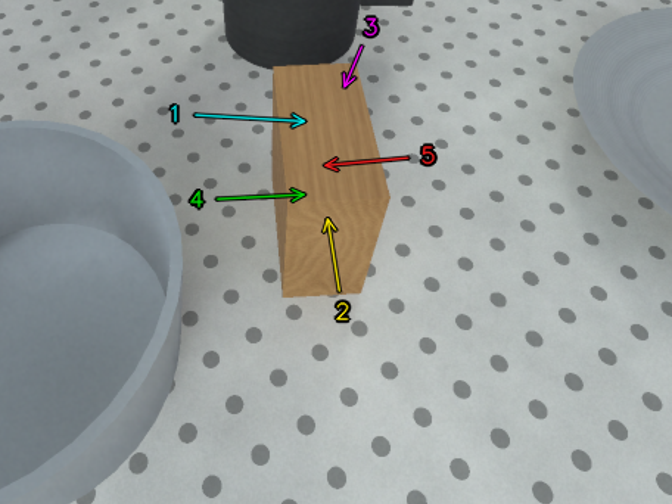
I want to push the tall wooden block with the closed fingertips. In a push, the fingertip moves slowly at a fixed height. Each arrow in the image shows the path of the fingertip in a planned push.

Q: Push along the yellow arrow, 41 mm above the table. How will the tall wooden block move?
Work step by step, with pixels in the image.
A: The push goes from [339, 291] to [327, 219].
In the image, it goes mostly up.
The center of mass is at [318, 183]. Projected to the push's height, it's at [320, 168].
The push's line passes through the center of mass.
Pushing up, through the center of mass, slides it with almost no turn.
Answer: It slides along with almost no turn.
